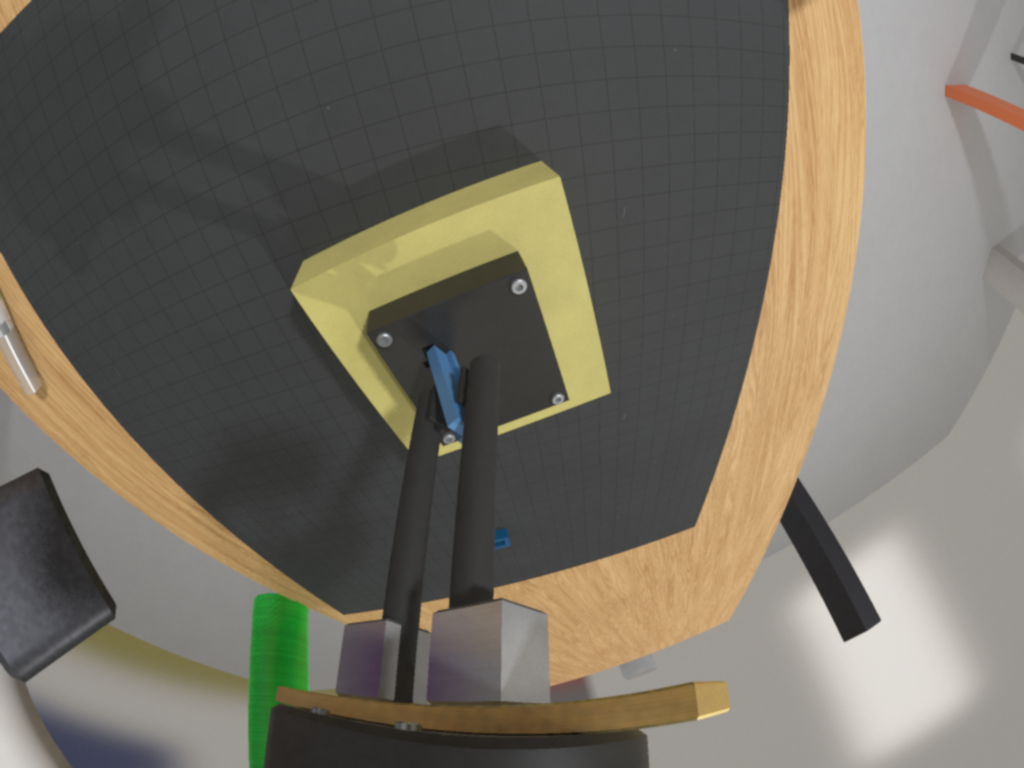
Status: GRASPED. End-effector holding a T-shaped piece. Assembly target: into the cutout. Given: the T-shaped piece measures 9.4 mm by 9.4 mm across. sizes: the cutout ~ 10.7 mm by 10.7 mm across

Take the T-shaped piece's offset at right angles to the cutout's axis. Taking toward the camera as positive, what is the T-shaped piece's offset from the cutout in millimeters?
1.2 mm

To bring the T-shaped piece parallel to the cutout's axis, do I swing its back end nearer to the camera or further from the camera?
Further

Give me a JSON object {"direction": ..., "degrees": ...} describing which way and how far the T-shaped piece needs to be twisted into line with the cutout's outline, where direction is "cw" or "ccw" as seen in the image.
{"direction": "cw", "degrees": 22}

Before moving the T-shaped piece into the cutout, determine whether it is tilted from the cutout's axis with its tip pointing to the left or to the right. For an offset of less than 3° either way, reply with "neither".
Left

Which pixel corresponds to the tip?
(438, 355)

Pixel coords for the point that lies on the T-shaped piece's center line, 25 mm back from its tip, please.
(448, 387)

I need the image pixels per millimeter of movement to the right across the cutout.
2.4

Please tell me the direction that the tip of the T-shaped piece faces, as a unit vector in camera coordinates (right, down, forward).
[-0.29, -0.53, 0.80]

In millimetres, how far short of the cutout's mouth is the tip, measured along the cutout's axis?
1.9 mm

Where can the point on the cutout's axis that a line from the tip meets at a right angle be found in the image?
(432, 358)

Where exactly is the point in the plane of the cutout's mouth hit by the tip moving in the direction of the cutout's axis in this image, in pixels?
(438, 352)
